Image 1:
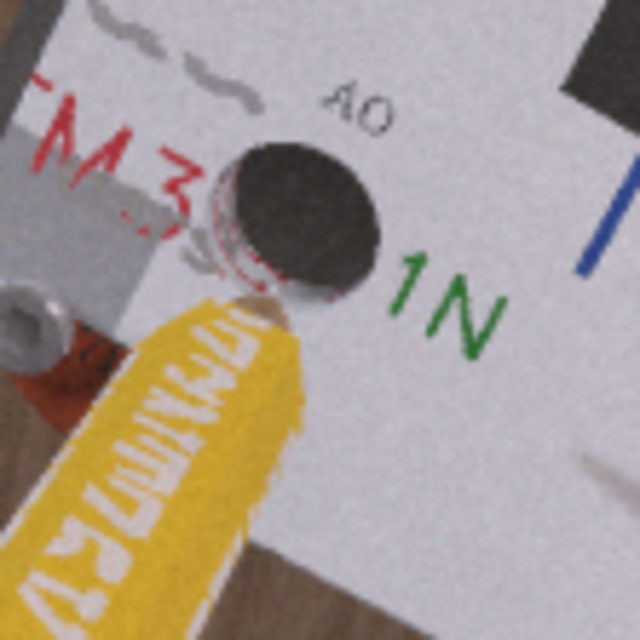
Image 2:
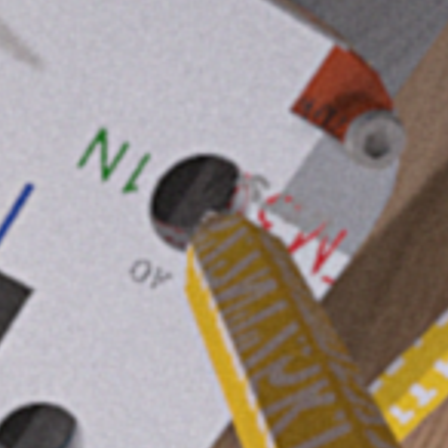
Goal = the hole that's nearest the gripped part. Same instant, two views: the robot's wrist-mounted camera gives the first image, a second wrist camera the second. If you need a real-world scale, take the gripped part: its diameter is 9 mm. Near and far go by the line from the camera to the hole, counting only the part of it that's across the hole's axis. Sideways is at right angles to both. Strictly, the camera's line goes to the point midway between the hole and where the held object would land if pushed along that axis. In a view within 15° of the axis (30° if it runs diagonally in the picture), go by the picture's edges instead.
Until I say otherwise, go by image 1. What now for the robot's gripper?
Tilt the gripped part's tail end 2° to the left and 4° toward the top of the picture, pivoting on its leading end. Move the gripped part 1 mm to the left and 2 mm toward the top of the picture. Then guide it straight in.
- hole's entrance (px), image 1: x=292, y=228
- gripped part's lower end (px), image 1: x=274, y=297
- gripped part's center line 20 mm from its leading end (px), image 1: x=201, y=418
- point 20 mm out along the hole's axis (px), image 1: x=206, y=310
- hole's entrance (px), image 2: x=200, y=204
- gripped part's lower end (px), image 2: x=209, y=216
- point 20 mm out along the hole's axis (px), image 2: x=239, y=287
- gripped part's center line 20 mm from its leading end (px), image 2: x=244, y=289
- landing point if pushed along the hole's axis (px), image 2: x=194, y=184
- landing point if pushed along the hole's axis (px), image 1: x=308, y=263
